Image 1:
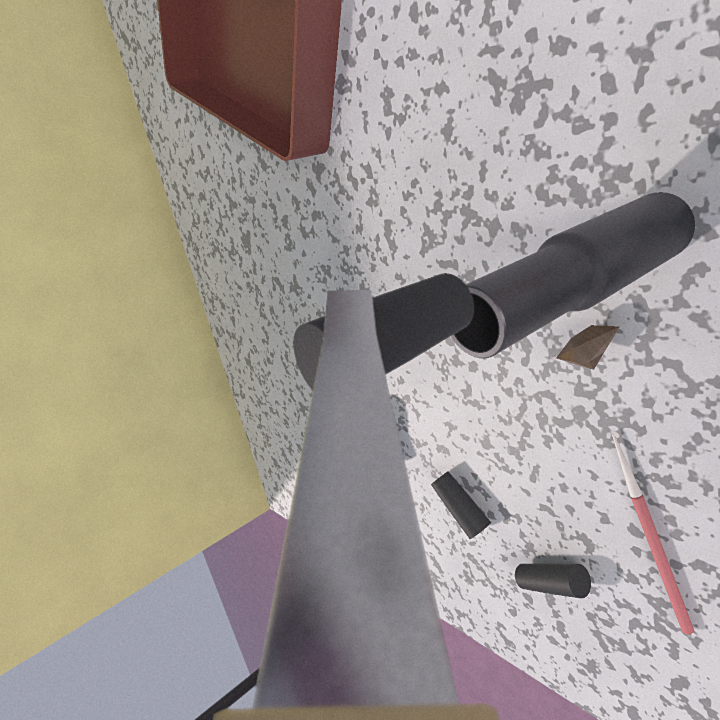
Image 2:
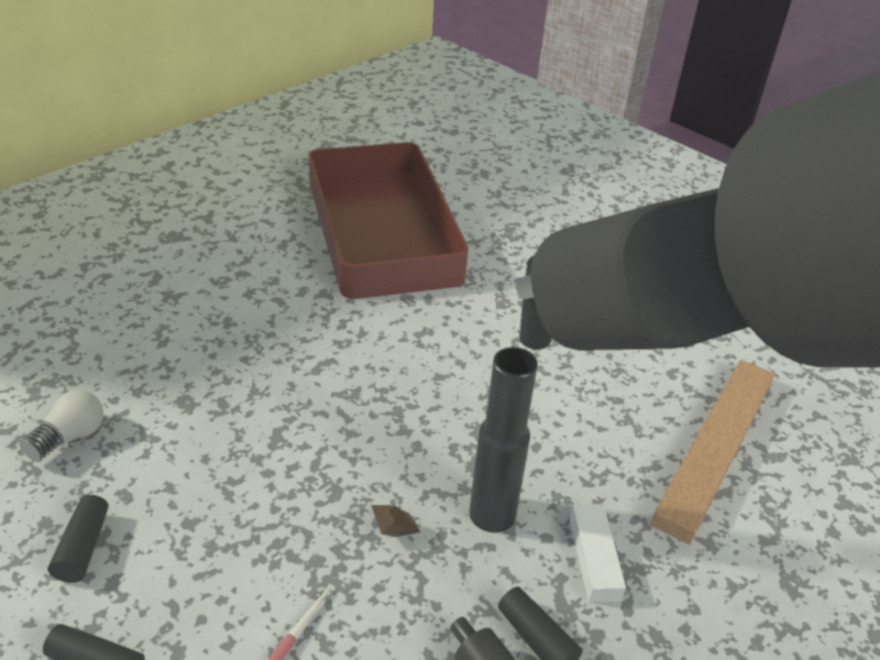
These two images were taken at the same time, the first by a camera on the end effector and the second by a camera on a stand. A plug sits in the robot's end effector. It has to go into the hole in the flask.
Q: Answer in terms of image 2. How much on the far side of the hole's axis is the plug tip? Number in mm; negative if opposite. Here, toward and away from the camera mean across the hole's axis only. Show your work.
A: Image 2: tip at (535, 339), hole at (515, 361)
Image 1: tip at (450, 301), hole at (472, 323)
Let g be the gap along the axis, d the offset away from image 2's camera, and s the offset to the right in image 2
s ≈ 7.5 mm
In image 2 it looks 11.7 mm out along the axis: 0.74 g + 0.67 d - 0.01 s = 11.7
In image 1 it looks -7.6 mm across the axis (down is positive): -0.98 d - 0.18 s = -7.6
Solving: g = 10.1 mm, d = 6.4 mm
Answer: +6.4
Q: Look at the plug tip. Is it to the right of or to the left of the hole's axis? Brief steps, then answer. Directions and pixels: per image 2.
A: Tip at (535, 339), hole at (515, 361)
Gap along the axis ≈ 10.0 mm
Pushed straight in, it lands at (532, 354)
Its miss has a component of 15.6 px to the right
Scale that way ≈ 2.09 px/mm
Offset = 15.6 / 2.09 = 7.5 mm
Answer: Right
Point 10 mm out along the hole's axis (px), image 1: (449, 335)
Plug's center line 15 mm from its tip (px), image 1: (410, 320)
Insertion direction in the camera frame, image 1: [0.75, -0.37, 0.55]
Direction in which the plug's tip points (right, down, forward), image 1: [0.75, -0.37, 0.55]
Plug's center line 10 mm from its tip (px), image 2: (537, 323)
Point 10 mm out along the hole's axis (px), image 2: (517, 345)
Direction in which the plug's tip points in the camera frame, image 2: [-0.06, 0.76, 0.65]
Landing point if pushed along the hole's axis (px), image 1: (474, 290)
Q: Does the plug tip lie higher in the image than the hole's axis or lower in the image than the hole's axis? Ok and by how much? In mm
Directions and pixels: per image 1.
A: Higher, 7.8 mm
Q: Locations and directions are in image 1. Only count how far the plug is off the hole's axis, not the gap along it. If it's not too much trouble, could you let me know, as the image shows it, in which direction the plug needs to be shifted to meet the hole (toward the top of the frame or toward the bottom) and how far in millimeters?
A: Toward the bottom of the frame, 7.8 mm
